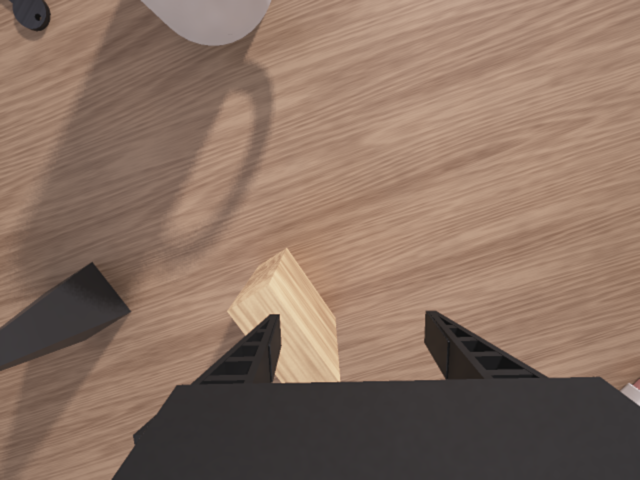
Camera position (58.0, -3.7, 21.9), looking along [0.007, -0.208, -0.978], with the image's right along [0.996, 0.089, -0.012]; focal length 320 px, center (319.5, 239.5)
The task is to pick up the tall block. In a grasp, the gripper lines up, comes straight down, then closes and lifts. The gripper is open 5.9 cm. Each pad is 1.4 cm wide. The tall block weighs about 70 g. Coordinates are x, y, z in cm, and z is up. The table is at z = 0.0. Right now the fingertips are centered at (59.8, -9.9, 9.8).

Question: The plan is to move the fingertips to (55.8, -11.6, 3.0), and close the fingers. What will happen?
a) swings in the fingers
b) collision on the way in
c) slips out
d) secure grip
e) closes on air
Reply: d

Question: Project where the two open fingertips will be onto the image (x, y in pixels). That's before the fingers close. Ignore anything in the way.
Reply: (229, 298) and (323, 295)

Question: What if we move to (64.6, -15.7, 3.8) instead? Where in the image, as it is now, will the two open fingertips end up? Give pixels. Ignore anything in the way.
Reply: (362, 375) and (456, 373)

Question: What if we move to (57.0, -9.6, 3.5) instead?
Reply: (249, 271) and (347, 268)
